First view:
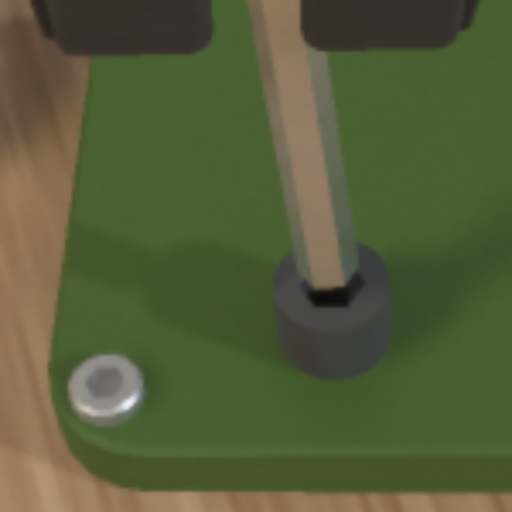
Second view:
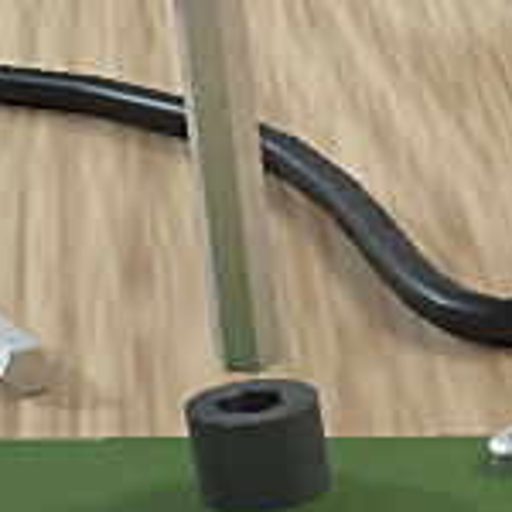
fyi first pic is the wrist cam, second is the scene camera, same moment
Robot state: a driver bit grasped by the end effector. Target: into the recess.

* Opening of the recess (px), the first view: [331, 283]
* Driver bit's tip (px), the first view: [329, 270]
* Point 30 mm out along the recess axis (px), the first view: [313, 19]
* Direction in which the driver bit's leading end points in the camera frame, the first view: [0.16, 0.73, 0.66]
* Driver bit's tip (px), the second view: [249, 362]
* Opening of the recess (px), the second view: [251, 400]
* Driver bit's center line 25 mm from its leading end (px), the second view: [211, 25]
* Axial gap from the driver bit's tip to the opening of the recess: 2.7 mm
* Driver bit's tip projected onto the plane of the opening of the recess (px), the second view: [255, 397]
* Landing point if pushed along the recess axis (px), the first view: [330, 290]
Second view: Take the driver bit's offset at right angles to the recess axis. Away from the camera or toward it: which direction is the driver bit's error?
Away from the camera.
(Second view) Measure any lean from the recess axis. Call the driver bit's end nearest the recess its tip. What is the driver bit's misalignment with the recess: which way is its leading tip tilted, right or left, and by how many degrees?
Left, 2 degrees
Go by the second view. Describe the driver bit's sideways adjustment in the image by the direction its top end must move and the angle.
Left, 2°
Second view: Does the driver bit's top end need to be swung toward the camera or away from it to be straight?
The top end needs to be swung away from the camera.
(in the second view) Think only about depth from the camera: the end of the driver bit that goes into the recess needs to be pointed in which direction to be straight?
Toward the camera
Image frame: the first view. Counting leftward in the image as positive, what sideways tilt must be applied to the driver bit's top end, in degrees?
-4°
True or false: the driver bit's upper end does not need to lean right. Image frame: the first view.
false
